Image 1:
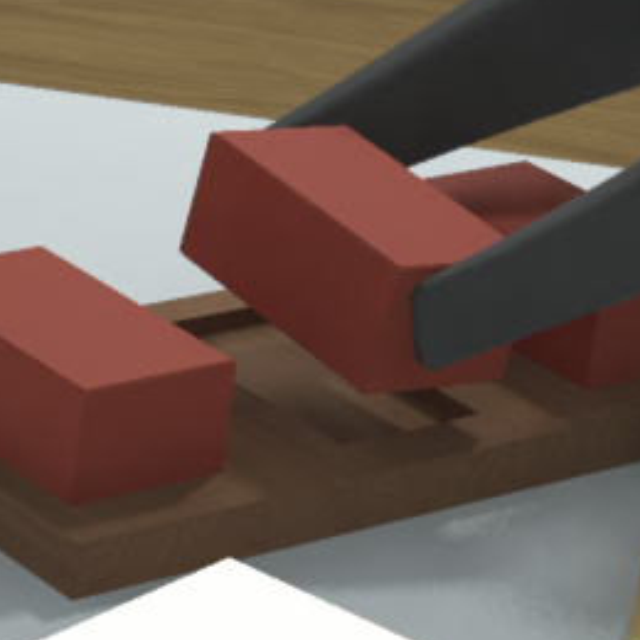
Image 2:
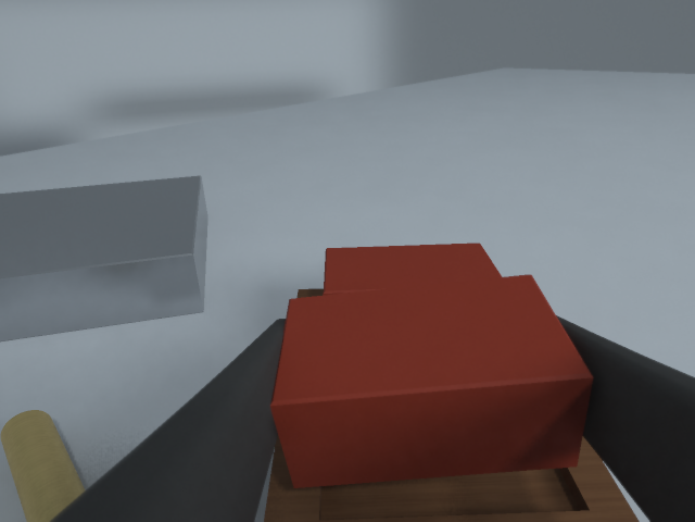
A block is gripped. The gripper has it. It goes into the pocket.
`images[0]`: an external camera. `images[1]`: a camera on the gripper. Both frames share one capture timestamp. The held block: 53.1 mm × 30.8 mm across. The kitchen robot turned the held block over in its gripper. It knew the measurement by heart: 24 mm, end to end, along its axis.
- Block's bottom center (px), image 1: (336, 317)
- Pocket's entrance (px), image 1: (310, 369)
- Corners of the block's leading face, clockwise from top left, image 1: (181, 254), (312, 245), (495, 381), (363, 394)
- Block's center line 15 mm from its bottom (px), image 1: (359, 238)
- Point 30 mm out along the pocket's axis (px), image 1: (332, 209)
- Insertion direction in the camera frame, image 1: [-0.11, 0.92, 0.37]
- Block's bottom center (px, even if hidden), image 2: (422, 415)
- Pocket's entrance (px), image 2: (439, 452)
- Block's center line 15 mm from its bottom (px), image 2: (418, 363)
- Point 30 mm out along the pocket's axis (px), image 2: (447, 343)
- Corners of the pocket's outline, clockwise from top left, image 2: (323, 408), (532, 400), (589, 510), (319, 520)
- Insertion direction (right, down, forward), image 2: [0.03, 0.90, 0.44]
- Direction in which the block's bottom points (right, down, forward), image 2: [0.12, 0.85, 0.51]
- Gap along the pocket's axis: 11.6 mm
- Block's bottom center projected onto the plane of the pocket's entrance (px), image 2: (420, 454)
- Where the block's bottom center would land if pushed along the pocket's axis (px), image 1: (328, 379)
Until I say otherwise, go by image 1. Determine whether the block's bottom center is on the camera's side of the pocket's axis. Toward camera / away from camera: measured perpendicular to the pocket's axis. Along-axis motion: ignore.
Yes
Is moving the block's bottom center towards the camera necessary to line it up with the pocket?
No
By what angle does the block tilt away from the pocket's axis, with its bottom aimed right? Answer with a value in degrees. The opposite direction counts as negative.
-7
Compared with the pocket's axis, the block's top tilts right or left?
Right
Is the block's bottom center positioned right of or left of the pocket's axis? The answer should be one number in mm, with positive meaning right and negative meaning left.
3.2
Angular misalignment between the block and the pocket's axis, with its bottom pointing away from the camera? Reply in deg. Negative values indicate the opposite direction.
1
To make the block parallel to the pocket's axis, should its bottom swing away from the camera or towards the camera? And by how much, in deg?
Towards, 1°
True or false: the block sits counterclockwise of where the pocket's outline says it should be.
False.
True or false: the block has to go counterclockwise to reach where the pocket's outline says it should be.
True.
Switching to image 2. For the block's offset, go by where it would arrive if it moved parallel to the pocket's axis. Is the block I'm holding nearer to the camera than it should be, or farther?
It's nearer than it should be.
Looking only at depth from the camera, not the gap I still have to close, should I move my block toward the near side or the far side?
Toward the far side.
